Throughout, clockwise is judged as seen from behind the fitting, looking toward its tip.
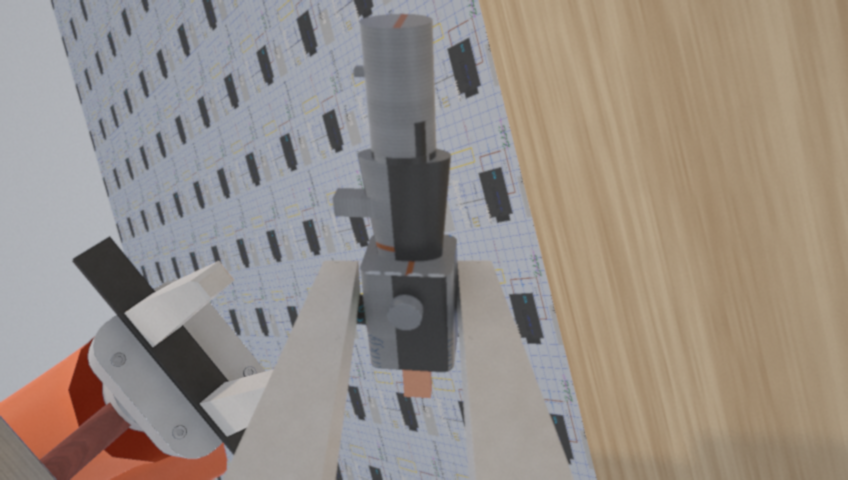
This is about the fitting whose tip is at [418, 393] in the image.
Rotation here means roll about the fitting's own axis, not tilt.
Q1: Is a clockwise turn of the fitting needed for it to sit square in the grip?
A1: No
